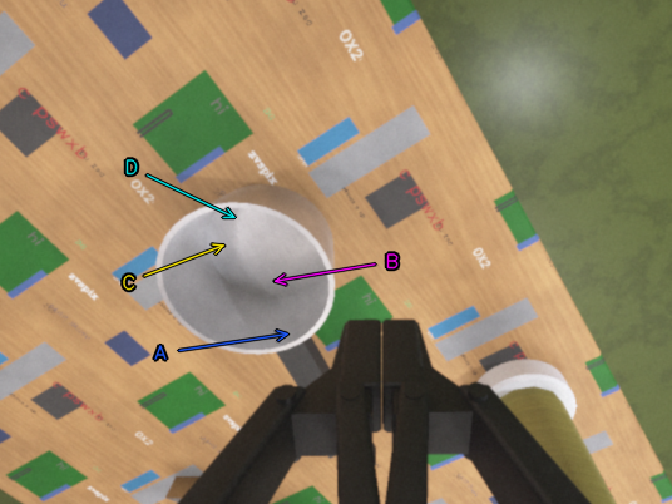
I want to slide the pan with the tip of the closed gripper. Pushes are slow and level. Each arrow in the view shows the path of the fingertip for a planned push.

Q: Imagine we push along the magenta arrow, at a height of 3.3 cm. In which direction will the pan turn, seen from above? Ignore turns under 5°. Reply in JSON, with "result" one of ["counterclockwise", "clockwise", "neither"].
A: {"result": "neither"}

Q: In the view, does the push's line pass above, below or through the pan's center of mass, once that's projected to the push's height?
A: Through it

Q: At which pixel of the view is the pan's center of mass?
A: [269, 273]
